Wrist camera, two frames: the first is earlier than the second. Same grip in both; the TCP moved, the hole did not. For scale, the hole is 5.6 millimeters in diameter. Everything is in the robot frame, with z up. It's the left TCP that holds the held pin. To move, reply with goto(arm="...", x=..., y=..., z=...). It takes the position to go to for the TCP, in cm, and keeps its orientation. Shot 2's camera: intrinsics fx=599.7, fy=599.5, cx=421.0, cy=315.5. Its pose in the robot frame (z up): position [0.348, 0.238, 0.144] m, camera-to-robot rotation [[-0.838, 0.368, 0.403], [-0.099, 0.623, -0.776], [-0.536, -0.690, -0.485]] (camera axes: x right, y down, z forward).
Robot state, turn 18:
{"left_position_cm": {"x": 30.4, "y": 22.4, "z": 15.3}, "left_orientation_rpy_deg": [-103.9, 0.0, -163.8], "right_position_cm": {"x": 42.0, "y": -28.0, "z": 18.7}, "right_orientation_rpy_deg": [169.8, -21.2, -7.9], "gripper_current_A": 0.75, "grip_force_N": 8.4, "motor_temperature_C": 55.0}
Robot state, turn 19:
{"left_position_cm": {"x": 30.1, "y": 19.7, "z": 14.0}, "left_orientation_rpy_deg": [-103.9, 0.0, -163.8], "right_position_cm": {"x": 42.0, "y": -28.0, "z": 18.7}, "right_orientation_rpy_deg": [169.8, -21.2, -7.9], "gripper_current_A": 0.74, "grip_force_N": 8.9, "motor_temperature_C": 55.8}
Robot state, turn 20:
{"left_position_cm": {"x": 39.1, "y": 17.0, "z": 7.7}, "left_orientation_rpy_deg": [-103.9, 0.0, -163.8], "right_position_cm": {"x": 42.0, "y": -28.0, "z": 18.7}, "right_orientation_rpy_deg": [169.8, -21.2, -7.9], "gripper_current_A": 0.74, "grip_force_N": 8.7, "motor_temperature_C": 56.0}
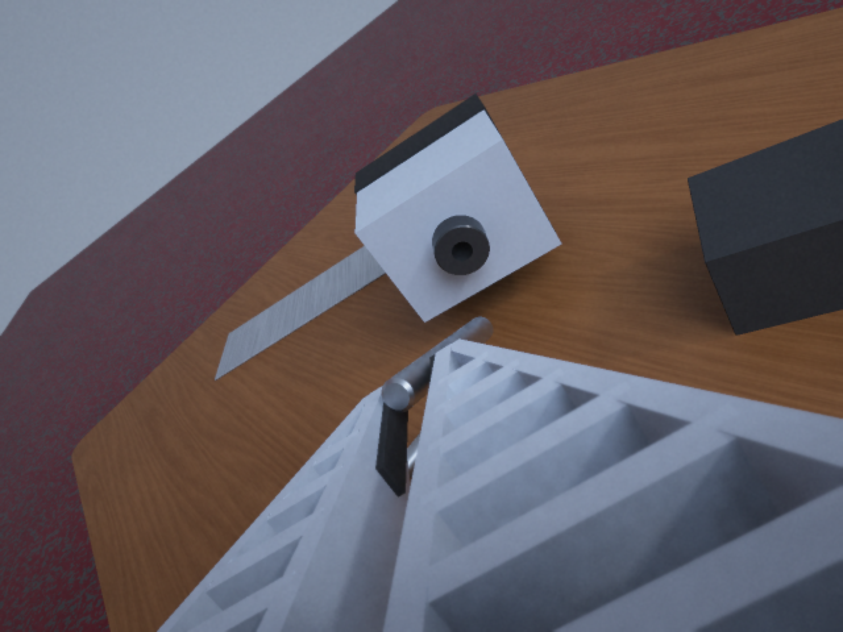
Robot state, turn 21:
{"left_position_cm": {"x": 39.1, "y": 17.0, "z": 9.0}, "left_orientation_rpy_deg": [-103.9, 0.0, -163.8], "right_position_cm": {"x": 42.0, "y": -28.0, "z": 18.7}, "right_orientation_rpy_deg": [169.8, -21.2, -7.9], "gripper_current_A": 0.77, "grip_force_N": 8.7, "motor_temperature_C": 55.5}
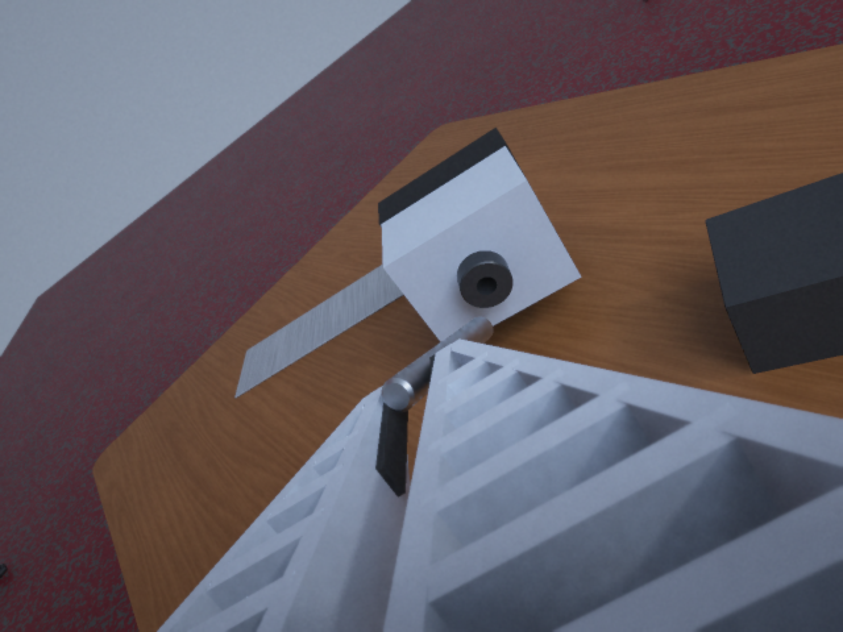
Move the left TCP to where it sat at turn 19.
goto(arm="left", x=30.1, y=19.7, z=14.0)
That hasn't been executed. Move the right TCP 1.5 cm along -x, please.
goto(arm="right", x=40.5, y=-28.0, z=18.7)
